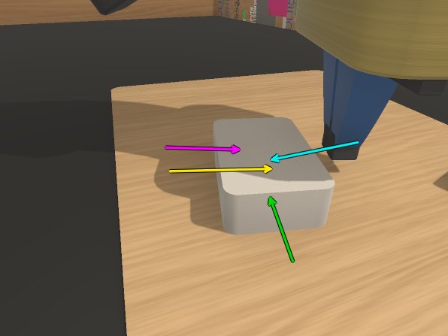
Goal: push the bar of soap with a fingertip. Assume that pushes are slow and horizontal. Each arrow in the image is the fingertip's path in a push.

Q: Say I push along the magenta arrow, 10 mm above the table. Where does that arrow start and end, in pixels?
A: From (166, 147) to (238, 149)

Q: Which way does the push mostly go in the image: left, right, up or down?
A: right

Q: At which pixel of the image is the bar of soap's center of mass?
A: (262, 165)

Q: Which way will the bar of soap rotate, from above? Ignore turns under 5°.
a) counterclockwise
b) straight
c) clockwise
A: c
